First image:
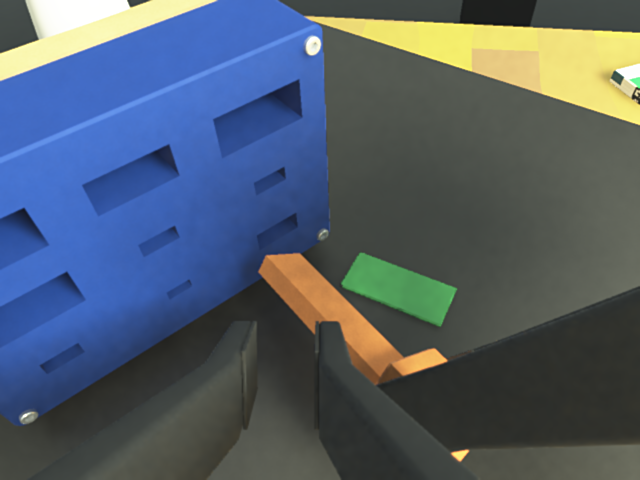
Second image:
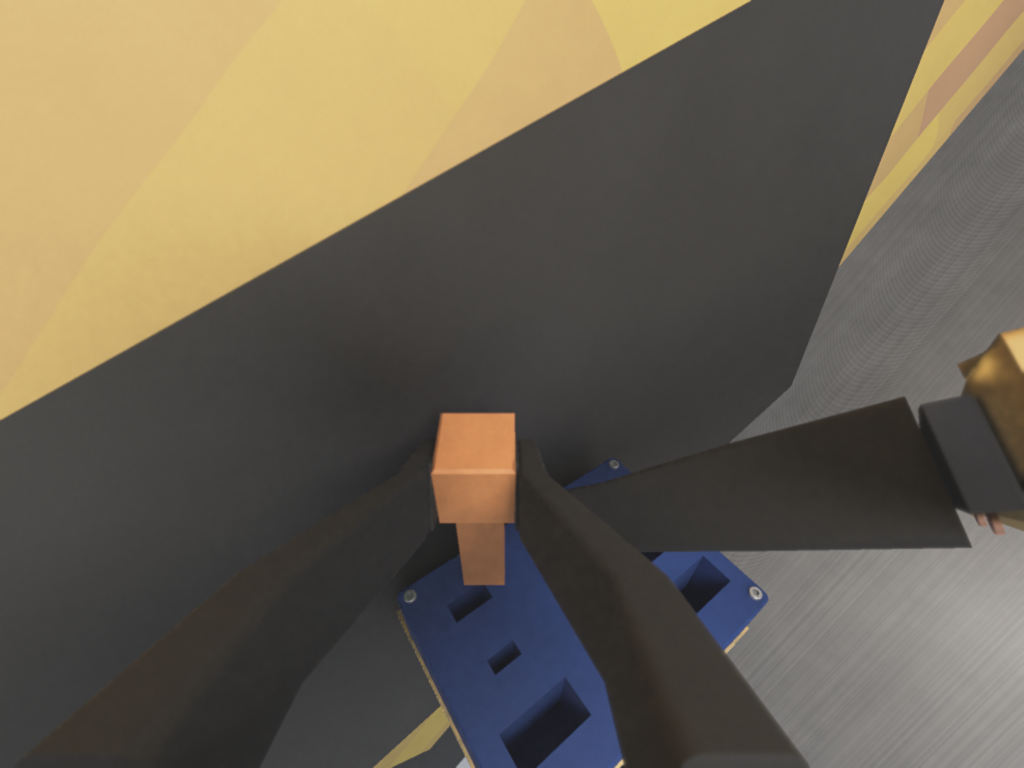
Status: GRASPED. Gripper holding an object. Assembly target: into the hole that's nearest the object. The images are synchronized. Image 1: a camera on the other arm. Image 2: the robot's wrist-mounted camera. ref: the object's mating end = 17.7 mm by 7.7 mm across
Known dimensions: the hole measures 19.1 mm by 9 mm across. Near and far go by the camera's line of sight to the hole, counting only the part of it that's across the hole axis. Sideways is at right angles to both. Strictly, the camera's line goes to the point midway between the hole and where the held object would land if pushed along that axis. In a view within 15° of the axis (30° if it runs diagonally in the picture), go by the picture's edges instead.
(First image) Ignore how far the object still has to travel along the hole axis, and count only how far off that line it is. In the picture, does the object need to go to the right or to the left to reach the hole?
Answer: It needs to go to the right.
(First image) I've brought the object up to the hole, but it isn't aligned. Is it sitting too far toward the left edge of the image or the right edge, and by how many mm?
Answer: The left edge, 8.1 mm
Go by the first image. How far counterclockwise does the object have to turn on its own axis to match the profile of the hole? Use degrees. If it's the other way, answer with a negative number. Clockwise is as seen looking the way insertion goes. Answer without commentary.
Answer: +35
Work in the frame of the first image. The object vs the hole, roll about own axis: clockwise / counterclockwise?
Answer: clockwise
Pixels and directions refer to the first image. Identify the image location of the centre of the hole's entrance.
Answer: (277, 231)
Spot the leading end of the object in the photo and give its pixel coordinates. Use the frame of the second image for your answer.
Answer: (484, 577)
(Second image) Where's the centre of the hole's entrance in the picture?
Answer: (469, 601)
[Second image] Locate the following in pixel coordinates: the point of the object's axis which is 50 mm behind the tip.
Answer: (480, 515)
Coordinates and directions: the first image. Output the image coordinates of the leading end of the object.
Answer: (277, 260)
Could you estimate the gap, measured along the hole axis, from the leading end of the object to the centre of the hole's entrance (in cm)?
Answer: 1.23 cm
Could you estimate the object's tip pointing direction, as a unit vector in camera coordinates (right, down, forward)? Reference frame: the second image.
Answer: [0.00, 0.77, 0.64]
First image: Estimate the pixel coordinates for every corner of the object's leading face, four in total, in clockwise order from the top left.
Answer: (265, 255), (295, 254), (289, 265), (260, 267)
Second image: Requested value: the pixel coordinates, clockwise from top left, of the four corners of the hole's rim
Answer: (446, 605), (482, 581), (492, 597), (456, 622)
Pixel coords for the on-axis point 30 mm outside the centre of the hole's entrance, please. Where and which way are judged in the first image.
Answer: (324, 277)
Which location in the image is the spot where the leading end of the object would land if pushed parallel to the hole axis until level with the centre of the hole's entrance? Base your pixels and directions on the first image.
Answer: (260, 241)
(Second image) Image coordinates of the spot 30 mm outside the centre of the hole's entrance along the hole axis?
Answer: (466, 569)
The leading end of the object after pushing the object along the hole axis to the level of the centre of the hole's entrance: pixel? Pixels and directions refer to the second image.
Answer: (485, 589)
